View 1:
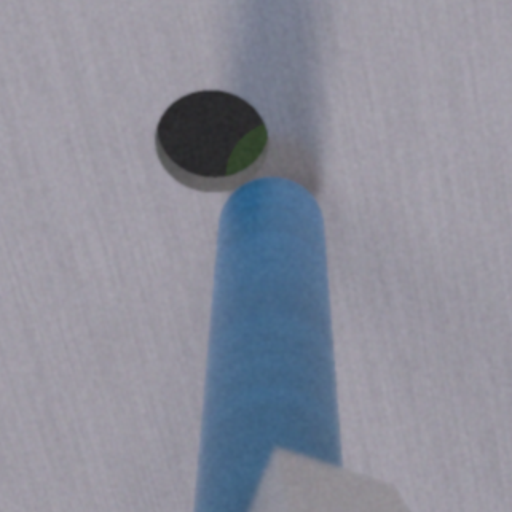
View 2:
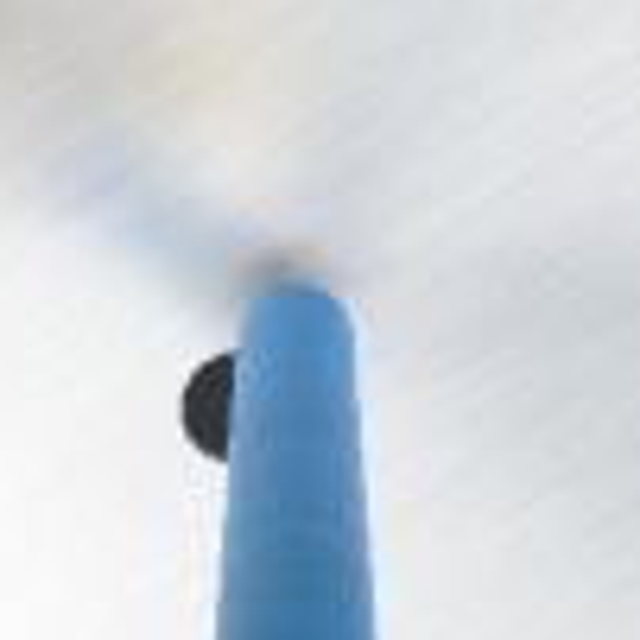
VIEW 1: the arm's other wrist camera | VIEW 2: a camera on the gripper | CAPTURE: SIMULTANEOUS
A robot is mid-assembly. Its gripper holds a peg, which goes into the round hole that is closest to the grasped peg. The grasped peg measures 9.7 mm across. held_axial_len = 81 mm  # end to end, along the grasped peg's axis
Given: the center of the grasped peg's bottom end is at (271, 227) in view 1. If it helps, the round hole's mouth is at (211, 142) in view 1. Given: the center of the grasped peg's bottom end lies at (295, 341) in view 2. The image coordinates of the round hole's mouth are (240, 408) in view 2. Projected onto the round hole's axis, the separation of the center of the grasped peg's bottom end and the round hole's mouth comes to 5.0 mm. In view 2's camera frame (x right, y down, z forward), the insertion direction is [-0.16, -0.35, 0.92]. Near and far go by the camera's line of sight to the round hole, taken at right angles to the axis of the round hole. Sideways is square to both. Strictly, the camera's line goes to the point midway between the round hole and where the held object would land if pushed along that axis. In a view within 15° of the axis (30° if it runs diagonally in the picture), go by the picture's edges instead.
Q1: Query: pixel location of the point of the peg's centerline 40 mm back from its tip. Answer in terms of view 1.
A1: (270, 408)
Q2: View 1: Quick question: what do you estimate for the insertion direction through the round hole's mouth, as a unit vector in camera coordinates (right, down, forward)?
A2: [0.01, -0.55, 0.84]
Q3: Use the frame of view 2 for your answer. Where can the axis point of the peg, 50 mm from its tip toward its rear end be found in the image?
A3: (295, 612)
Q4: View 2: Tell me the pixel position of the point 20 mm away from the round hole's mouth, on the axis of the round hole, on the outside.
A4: (275, 488)
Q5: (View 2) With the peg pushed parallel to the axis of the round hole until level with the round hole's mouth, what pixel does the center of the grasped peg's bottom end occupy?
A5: (286, 324)
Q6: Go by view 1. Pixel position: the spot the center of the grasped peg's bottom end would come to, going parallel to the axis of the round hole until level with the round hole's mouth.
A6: (271, 201)
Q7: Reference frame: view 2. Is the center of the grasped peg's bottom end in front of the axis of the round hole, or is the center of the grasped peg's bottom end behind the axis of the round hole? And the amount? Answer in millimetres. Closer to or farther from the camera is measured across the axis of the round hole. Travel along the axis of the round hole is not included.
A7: In front, 5 mm
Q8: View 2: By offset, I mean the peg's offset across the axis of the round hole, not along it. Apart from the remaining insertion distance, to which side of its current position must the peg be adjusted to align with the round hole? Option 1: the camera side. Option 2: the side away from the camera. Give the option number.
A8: 2
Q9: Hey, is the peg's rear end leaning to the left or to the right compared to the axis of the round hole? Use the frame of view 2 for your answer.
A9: Left
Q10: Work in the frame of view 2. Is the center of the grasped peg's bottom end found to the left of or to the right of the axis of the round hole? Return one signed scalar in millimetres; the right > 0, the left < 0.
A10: 7
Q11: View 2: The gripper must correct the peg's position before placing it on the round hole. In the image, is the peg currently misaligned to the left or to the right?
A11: To the right
